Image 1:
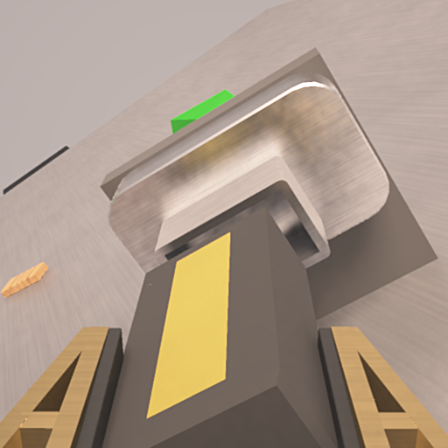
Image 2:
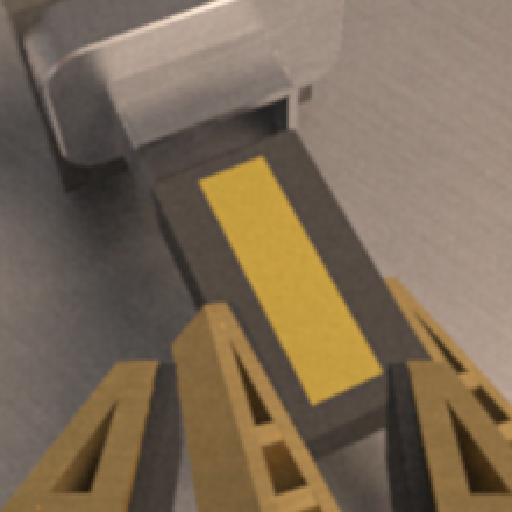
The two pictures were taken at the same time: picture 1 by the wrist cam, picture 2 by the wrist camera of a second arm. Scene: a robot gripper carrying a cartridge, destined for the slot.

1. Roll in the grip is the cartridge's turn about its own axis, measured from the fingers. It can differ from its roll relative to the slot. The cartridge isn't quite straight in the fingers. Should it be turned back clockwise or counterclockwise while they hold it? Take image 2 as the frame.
It should be turned back clockwise, 31.9 degrees.
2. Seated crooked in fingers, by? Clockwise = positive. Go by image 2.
-31.9°
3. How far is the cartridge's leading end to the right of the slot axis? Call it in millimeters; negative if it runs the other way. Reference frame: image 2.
-2.5
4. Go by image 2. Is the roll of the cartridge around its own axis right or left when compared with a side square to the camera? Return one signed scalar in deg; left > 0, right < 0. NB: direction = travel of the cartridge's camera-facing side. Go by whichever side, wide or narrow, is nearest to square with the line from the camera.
-12.5
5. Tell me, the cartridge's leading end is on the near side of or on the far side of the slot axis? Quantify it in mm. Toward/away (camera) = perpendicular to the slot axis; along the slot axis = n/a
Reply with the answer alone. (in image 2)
3.1 mm to the near side
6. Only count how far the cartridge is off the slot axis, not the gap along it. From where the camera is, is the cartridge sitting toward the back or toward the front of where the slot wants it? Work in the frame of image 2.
front
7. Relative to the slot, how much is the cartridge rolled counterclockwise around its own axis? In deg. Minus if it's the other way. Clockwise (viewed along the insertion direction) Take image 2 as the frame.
0.0
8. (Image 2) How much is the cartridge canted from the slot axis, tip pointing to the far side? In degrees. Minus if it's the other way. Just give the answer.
+0.1
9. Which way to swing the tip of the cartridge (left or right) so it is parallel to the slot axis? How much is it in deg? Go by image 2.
0.0°
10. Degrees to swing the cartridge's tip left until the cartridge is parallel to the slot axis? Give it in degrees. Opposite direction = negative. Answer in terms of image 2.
0.0
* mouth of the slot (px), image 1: (241, 253)
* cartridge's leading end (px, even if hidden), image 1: (225, 267)
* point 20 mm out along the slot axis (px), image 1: (242, 294)
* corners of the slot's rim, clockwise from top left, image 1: (164, 255), (280, 189), (320, 251), (205, 312)
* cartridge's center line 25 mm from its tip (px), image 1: (222, 325)
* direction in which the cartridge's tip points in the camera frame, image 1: [0.03, -0.35, 0.93]
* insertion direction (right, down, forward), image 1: [0.03, -0.35, 0.93]
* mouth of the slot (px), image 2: (220, 146)
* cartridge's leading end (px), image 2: (222, 174)
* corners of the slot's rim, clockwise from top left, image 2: (146, 149), (289, 95), (287, 144), (154, 196)
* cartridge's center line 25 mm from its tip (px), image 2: (271, 267)
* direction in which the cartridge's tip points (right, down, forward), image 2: [-0.43, -0.75, 0.51]
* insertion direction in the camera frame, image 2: [-0.43, -0.75, 0.51]
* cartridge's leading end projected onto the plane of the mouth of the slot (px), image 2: (207, 145)
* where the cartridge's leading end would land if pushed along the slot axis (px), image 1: (226, 251)
